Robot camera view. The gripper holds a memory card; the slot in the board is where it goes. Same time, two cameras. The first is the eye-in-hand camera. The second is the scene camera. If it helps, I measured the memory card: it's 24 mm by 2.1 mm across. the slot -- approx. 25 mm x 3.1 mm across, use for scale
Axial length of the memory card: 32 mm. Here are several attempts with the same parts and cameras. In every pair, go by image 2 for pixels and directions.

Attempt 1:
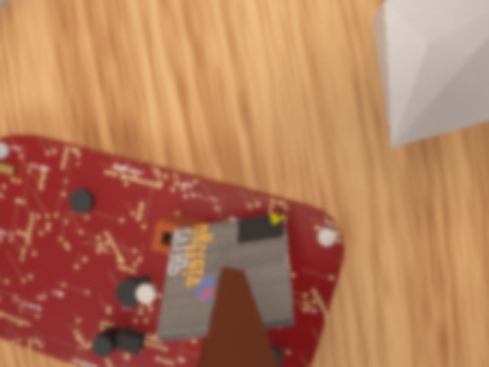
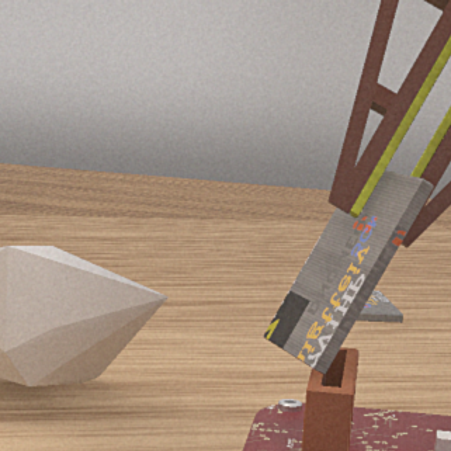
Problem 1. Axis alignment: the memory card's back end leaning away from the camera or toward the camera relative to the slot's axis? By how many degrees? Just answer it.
Away, 13 degrees
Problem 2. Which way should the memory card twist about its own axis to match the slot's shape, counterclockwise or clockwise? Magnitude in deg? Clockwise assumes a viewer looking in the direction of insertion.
Clockwise, 23 degrees
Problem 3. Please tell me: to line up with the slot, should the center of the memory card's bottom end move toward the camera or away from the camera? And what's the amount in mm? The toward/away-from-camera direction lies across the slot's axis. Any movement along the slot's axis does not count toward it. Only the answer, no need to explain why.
Toward, 1.7 mm
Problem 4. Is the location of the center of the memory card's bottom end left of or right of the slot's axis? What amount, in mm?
Left, 6.8 mm

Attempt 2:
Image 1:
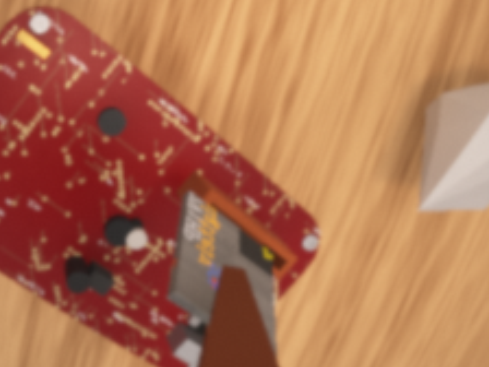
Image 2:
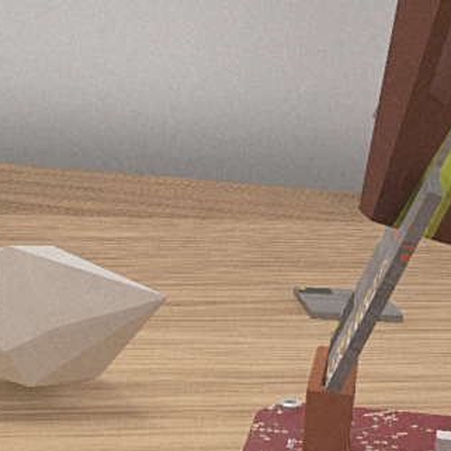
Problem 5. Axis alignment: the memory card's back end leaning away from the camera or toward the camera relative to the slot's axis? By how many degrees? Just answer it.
Toward, 6 degrees
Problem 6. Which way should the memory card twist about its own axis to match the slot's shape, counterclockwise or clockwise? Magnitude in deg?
Clockwise, 3 degrees
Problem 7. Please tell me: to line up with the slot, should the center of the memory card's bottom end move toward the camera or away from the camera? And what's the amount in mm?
Away, 6.7 mm
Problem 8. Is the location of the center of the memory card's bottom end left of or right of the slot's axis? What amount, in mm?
Left, 0.1 mm

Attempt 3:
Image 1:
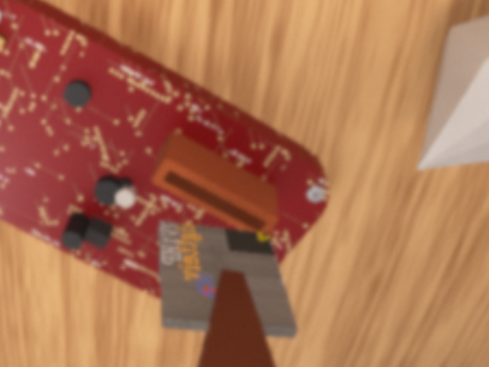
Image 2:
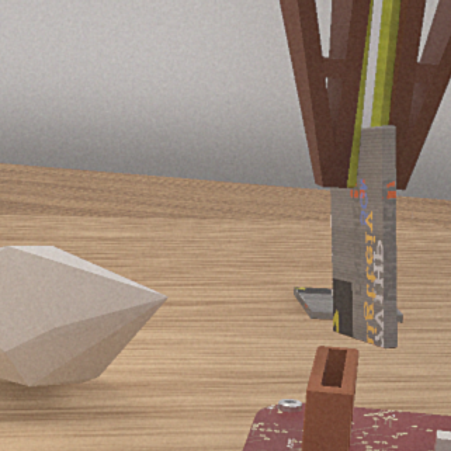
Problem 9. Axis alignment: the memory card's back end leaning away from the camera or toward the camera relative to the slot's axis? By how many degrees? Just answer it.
Away, 5 degrees
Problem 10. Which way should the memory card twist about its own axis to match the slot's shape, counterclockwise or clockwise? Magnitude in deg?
Clockwise, 21 degrees
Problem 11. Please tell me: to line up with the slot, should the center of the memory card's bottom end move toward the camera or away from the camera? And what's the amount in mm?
Toward, 2.2 mm
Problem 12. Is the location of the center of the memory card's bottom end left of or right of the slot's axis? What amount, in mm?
Right, 4.1 mm

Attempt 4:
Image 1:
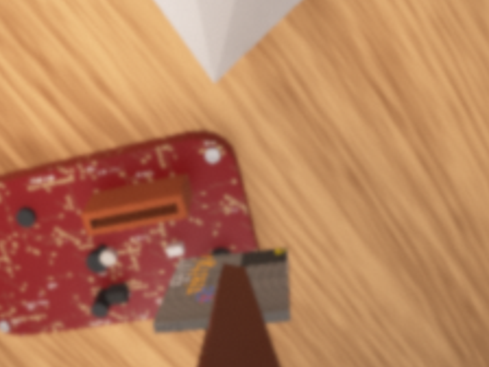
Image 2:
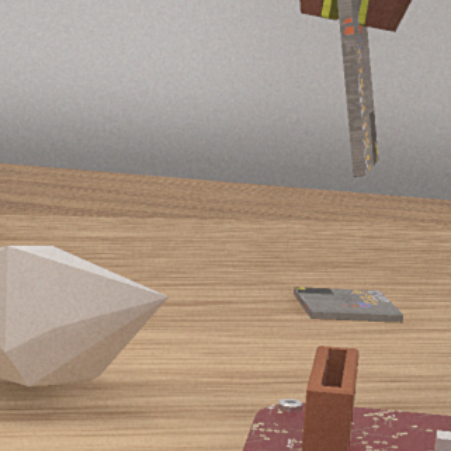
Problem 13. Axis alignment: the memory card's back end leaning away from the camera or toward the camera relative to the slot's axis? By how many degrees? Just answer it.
Away, 1 degree
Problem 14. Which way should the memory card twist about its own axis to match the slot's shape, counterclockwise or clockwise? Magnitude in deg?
Counterclockwise, 4 degrees
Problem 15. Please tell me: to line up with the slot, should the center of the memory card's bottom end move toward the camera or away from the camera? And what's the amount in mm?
Toward, 28.3 mm
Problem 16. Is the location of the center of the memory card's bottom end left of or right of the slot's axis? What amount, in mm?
Right, 2.1 mm
